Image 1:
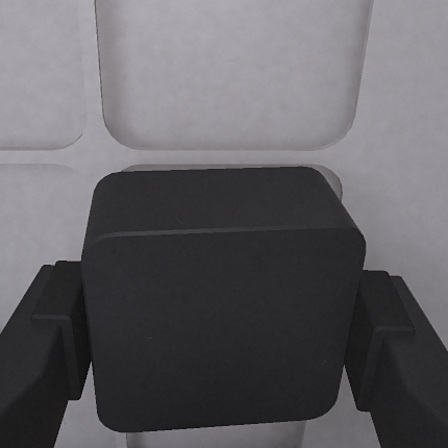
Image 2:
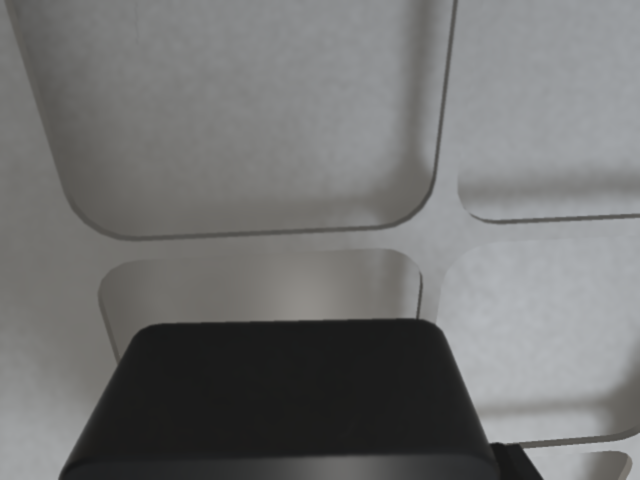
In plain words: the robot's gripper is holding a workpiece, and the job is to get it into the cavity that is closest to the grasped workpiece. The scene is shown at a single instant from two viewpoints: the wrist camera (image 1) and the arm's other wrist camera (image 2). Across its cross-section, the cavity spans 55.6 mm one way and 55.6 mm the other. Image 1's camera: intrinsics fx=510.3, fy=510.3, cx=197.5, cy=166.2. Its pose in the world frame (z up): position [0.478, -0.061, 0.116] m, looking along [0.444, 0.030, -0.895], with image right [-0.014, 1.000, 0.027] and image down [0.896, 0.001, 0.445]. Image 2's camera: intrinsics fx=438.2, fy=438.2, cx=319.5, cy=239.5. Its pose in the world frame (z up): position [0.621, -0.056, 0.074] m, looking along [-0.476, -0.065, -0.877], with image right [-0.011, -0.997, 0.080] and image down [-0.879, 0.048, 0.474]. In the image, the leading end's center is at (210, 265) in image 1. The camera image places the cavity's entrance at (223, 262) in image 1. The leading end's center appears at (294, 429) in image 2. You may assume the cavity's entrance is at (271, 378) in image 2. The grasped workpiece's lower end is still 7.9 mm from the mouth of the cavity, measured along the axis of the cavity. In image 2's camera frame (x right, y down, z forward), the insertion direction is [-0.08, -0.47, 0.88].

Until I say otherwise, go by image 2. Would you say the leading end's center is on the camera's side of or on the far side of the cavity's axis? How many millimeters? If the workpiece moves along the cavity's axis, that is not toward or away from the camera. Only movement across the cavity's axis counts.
Far side, 5.0 mm
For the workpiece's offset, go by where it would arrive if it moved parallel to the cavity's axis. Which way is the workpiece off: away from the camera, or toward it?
away
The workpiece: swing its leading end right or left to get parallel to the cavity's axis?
Left
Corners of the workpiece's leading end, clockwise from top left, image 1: (93, 173), (327, 166), (303, 338), (108, 349)
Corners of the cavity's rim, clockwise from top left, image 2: (85, 262), (428, 245), (402, 458), (152, 478)
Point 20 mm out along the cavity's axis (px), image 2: (269, 475)
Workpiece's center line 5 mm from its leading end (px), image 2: (293, 454)
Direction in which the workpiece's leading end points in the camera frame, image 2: [-0.02, -0.47, 0.88]
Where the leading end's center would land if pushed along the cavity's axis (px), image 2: (293, 395)
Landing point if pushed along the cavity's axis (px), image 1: (208, 245)
